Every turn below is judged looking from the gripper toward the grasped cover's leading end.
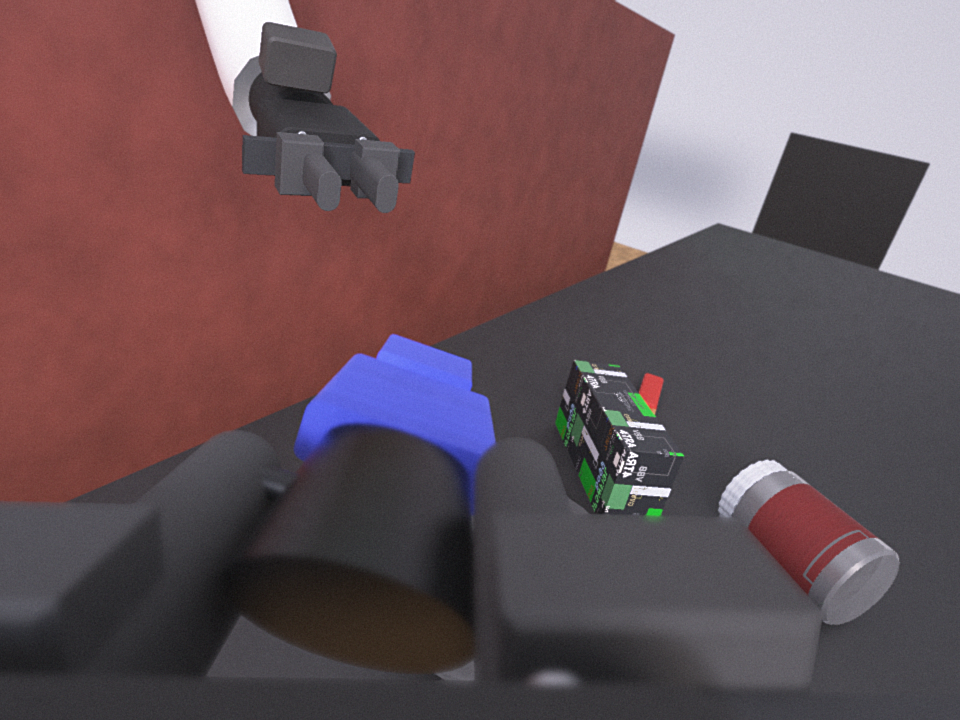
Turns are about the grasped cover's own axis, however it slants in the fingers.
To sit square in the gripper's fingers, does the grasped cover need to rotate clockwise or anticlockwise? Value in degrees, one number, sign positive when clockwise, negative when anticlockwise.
-18
